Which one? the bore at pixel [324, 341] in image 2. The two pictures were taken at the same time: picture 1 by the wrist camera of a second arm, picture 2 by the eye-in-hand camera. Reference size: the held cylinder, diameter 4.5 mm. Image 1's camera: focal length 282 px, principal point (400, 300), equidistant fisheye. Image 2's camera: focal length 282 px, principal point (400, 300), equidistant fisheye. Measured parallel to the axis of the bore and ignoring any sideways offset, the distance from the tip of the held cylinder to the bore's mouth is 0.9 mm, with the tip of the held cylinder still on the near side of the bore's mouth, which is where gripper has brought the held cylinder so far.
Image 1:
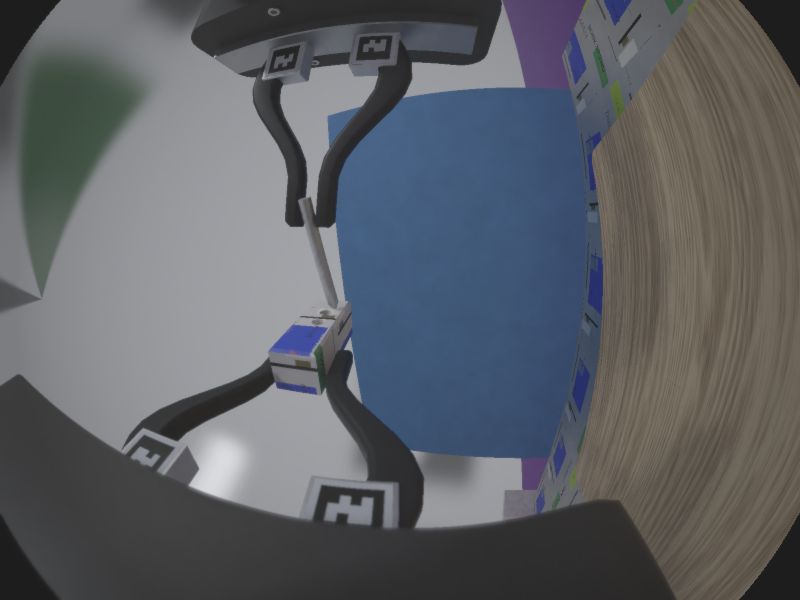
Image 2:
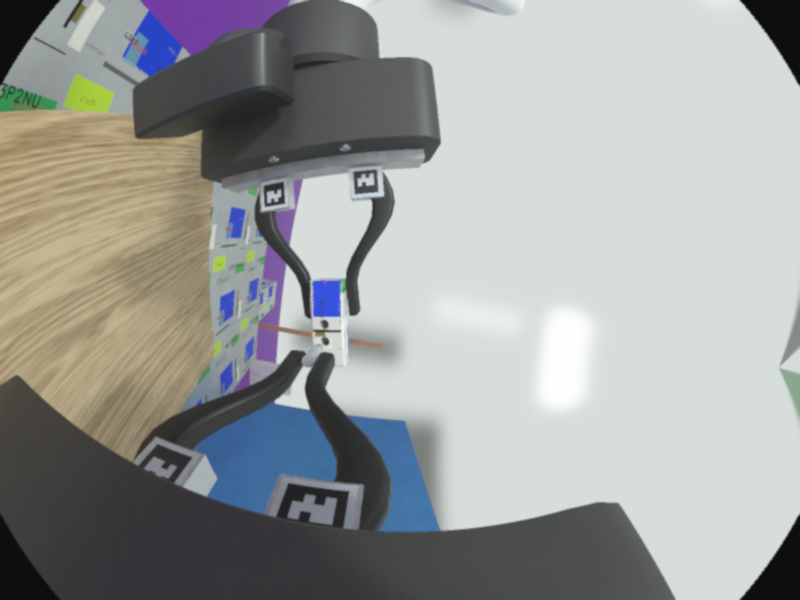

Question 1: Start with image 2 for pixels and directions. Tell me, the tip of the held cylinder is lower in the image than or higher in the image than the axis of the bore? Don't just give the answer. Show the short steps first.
Tip at (319, 347), bore at (324, 341)
Gap along the axis ≈ 0.9 mm
Pushed straight in, it lands at (319, 347)
Its miss has a component of 5.2 px toward the bottom of the picture
Scale that way ≈ 1.87 px/mm
Offset = 5.2 / 1.87 = 2.8 mm
So: Lower

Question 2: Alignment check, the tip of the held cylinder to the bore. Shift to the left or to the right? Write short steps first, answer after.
Tip at (319, 347), bore at (324, 341)
Gap along the axis ≈ 0.9 mm
Pushed straight in, it lands at (319, 347)
Its miss has a component of 5.5 px to the left
Scale that way ≈ 1.89 px/mm
Offset = 5.5 / 1.89 = 2.9 mm
So: Right

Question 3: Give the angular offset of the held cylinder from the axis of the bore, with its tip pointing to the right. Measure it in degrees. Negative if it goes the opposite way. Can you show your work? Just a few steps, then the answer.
Tip at (319, 347)
30 mm back along its center line: (312, 355)
If it were straight, that would be at (303, 369)
The difference has a component of 10.0 px to the right
At about 2.33 px/mm, that's 10.0 / 2.33 = 4.3 mm
Its rear end leans asin(4.3 / 30) = 8° that way, so its tip points to the left
So: -8

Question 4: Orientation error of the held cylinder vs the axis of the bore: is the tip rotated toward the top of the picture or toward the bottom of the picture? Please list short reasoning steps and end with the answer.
Tip at (319, 347)
30 mm back along its center line: (312, 355)
If it were straight, that would be at (303, 369)
The difference has a component of 13.8 px toward the top of the picture
At about 2.29 px/mm, that's 13.8 / 2.29 = 6.0 mm
Its rear end leans asin(6.0 / 30) = 12° that way, so its tip points toward the bottom of the picture
So: Down
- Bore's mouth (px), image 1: (326, 312)
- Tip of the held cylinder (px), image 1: (334, 307)
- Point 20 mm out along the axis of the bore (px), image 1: (322, 263)
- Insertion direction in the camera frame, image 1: [-0.02, 0.93, 0.36]
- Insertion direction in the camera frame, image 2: [-0.05, -0.15, 0.99]
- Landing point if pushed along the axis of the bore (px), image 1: (334, 309)

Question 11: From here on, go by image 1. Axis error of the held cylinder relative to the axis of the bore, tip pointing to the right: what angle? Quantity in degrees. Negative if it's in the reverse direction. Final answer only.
12
